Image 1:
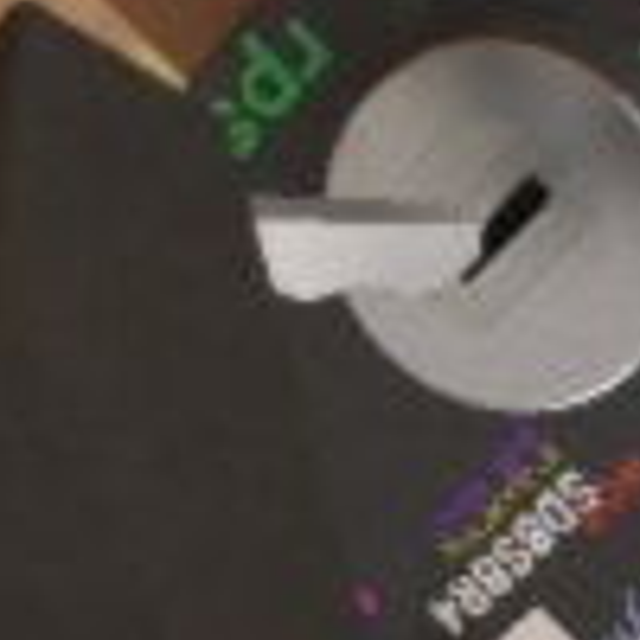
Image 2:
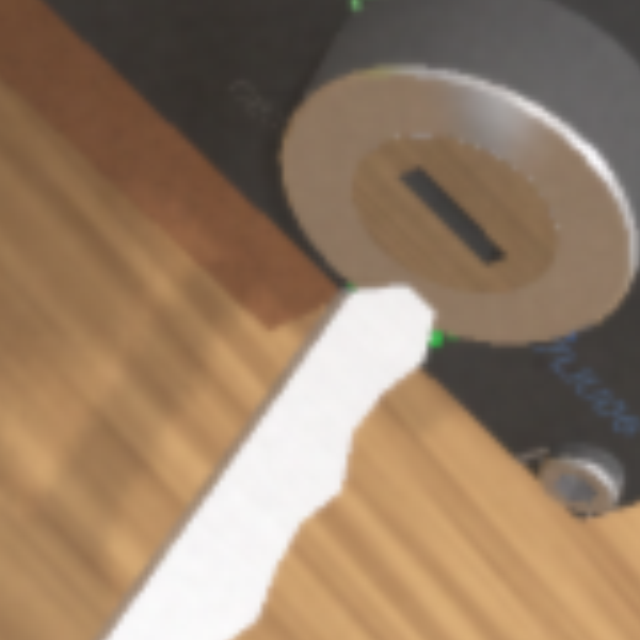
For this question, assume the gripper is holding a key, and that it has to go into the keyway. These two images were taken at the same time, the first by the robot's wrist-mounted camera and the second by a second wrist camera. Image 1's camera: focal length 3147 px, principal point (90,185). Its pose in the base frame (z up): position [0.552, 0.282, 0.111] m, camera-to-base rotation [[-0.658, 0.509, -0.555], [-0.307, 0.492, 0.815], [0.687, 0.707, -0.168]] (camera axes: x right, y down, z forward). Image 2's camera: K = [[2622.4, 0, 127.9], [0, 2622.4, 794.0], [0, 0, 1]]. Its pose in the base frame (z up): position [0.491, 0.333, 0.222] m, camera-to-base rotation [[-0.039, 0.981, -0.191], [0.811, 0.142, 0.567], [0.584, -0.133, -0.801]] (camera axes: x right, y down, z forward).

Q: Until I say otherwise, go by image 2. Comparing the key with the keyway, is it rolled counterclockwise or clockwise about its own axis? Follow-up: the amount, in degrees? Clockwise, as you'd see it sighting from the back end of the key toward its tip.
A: clockwise, 2°
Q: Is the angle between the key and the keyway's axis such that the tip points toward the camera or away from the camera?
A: toward
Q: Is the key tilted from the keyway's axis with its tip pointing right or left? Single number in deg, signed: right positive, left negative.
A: +9
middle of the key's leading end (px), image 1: (457,258)
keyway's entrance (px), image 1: (499,229)
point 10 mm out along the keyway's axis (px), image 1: (446,267)
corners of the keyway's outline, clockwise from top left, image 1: (530,171), (555,196), (467,287), (443,263)
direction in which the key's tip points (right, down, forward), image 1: [0.67, 0.02, 0.74]
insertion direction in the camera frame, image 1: [0.45, -0.23, 0.86]
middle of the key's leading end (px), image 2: (414,299)
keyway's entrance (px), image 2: (453,216)
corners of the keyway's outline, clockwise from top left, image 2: (397,176), (420,165), (509,255), (486,265)
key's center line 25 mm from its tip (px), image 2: (204,599)
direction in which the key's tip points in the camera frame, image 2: [0.57, -0.82, 0.11]
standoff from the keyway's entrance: 7.6 mm
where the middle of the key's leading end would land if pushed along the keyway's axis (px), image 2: (453,217)
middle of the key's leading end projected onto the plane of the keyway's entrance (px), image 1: (496,229)
